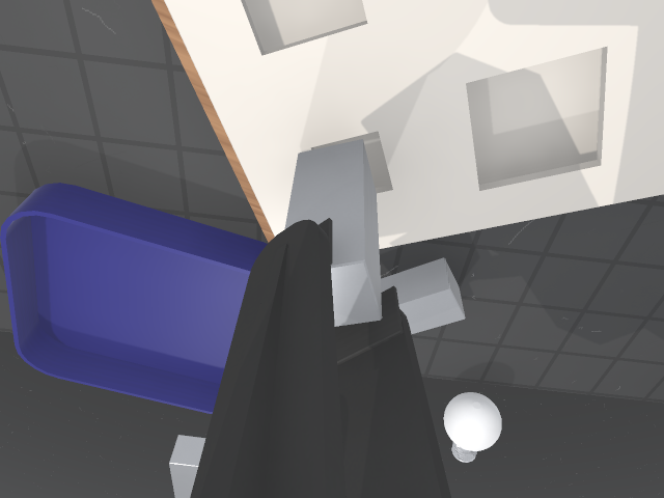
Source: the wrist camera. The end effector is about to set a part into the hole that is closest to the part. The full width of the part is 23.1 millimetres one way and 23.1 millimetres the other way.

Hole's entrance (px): [353, 169]
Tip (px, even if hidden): [338, 173]
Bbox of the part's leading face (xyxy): [299, 139, 374, 203]
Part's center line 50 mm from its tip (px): [333, 269]
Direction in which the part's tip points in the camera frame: [0.04, -0.67, 0.74]
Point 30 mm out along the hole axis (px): [350, 218]

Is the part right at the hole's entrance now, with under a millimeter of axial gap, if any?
Yes
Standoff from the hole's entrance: 0.7 mm
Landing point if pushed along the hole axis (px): [338, 172]

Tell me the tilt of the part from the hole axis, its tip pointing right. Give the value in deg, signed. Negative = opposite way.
-1

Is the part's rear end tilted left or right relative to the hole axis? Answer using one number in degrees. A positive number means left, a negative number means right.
-1

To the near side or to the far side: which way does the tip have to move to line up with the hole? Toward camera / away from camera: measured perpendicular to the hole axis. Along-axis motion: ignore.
Near side

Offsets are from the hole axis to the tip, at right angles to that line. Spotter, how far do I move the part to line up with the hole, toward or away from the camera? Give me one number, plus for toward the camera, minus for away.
+1.6 mm

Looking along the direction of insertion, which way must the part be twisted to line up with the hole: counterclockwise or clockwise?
counterclockwise

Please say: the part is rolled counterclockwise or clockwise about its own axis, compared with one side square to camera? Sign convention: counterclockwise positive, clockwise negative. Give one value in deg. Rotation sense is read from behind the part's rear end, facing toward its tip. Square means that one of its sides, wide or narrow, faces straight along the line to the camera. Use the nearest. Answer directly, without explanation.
+17

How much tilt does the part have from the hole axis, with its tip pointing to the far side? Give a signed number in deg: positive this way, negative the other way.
-2

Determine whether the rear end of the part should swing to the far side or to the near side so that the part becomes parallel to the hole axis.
Near side

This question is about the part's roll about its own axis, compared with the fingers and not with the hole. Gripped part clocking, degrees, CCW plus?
-23°

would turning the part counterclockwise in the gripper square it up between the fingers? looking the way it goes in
yes
